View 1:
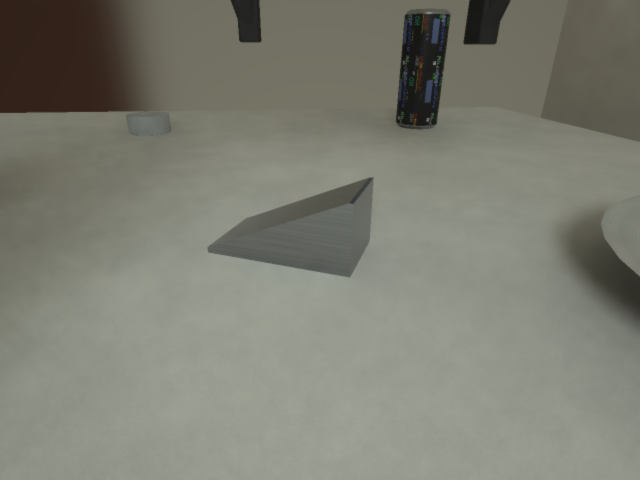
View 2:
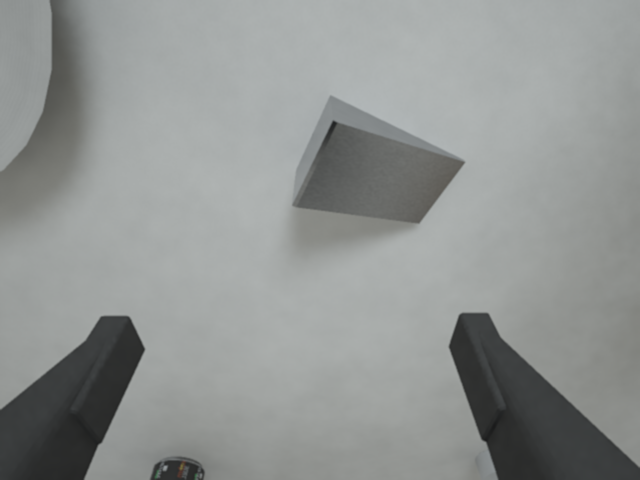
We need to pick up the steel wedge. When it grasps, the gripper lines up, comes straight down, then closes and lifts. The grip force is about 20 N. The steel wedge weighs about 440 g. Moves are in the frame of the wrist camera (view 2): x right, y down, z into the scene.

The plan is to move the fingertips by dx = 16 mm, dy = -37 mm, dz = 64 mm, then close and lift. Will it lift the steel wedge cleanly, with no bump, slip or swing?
No.

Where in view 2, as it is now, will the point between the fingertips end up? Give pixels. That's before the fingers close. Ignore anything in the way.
(338, 220)

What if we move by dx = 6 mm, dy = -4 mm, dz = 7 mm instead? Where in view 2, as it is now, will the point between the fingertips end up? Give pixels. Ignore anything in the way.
(314, 314)

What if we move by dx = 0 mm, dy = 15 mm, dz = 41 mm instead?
(302, 341)

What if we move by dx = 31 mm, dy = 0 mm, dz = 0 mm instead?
(397, 331)

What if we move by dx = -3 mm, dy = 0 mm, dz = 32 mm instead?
(294, 310)
